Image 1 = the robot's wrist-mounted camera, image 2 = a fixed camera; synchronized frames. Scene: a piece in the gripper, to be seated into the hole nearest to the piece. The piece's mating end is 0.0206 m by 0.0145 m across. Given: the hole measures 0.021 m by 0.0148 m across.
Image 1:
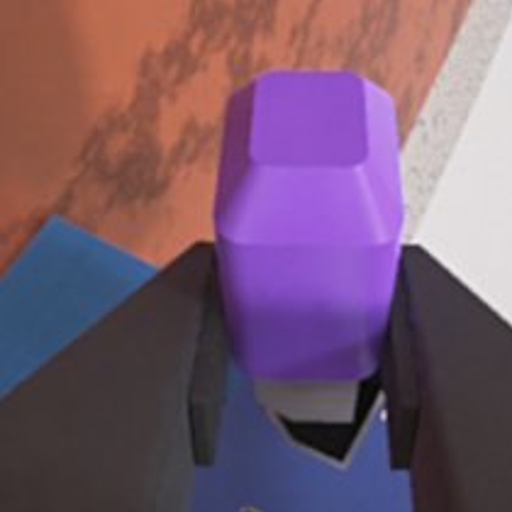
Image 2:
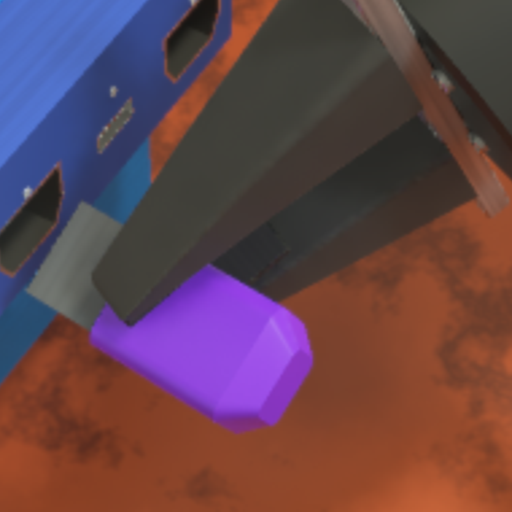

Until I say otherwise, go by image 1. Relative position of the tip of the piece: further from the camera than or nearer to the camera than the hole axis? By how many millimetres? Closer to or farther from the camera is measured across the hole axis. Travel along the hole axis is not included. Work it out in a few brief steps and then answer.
Image 1: leading end at [305, 362], hole at [332, 391]
Image 2: leading end at [67, 255], hole at [30, 225]
Let g be the gap along the axis, d the offset away from image 1's camera, and s the offset to the right in image 1
s ≈ -3.5 mm
In image 1 it looks 5.1 mm out along the axis: 0.37 g + 0.93 d + 0.04 s = 5.1
In image 2 it looks 9.1 mm out along the axis: 0.91 g + 0.04 d - 0.41 s = 9.1
Solving: g = 8.3 mm, d = 2.3 mm
=> Further, 2.3 mm
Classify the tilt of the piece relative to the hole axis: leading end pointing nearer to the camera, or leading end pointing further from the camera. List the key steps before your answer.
Leading end at [305, 362]
50 mm back along its center line: [309, 137]
If it were straight, that would be at [268, 166]
The difference has a component of 24.0 px further from the camera
At about 7.3 px/mm, that's 24.0 / 7.3 = 3.3 mm
Its back end leans asin(3.3 / 50) = 4° that way, so its leading end points nearer to the camera
=> Nearer
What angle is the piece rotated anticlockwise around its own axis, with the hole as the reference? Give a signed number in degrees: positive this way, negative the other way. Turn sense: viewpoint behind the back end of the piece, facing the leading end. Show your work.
Across its leading end, its midline runs from [259, 361] to [351, 363]
Matched to the hole, that would run from [265, 343] to [346, 381]
So it's rolled about 27° anticlockwise
=> 27
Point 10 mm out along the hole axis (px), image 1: [329, 368]
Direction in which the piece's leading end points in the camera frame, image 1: [0.04, 0.75, 0.66]
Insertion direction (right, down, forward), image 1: [0.13, 0.69, 0.71]
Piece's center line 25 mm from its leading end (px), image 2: [166, 315]
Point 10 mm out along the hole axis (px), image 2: [72, 246]
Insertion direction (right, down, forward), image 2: [-0.84, -0.42, 0.34]
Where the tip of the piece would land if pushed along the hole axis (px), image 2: [33, 238]
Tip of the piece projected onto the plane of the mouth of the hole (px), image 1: [308, 382]
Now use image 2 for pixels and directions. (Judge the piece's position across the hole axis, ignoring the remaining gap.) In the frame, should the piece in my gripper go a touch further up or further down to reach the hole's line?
up
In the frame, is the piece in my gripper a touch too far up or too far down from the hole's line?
down
